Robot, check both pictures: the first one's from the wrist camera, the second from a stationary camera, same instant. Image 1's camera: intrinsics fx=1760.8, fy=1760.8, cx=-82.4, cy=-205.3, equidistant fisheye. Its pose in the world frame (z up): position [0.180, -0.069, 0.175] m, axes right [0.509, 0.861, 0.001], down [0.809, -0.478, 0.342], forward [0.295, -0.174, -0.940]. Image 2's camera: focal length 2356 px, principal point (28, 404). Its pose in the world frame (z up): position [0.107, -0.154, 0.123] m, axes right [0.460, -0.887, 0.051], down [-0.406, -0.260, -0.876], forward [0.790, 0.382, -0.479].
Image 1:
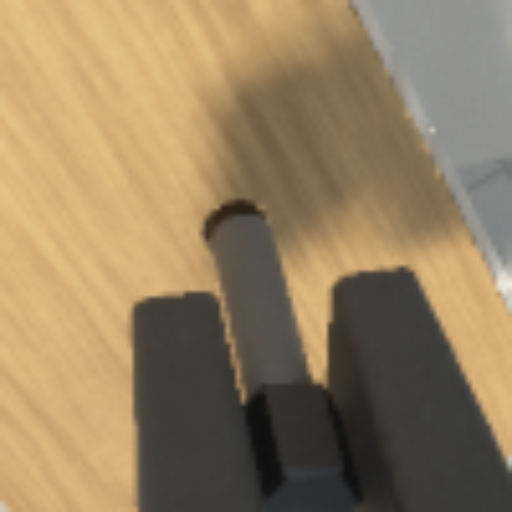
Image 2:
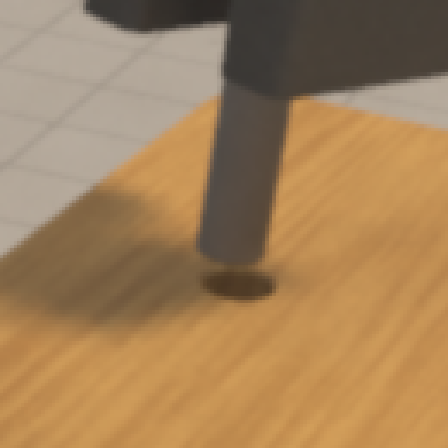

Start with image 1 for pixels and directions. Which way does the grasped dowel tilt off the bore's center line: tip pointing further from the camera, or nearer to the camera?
Nearer

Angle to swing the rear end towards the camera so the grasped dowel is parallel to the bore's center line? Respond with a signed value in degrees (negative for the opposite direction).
4.8
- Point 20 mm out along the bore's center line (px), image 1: (272, 359)
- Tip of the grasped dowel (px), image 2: (229, 255)
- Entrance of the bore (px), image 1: (236, 230)
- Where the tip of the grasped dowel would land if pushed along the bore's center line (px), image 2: (226, 286)
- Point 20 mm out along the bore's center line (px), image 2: (261, 59)

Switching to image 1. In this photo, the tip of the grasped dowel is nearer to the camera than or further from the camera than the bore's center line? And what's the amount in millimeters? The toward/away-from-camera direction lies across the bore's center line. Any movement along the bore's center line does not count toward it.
Nearer, 1.3 mm

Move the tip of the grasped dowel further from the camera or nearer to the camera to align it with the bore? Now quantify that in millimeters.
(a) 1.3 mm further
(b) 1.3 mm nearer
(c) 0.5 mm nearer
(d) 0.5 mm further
a
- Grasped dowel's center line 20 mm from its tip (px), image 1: (277, 384)
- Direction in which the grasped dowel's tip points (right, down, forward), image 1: [-0.01, -0.42, 0.91]
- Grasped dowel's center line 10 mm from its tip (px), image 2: (248, 142)

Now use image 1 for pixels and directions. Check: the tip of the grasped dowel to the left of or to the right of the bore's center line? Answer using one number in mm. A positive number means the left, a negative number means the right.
-0.3
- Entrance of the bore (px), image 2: (238, 283)
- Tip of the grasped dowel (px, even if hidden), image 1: (241, 236)
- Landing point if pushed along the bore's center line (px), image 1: (236, 218)
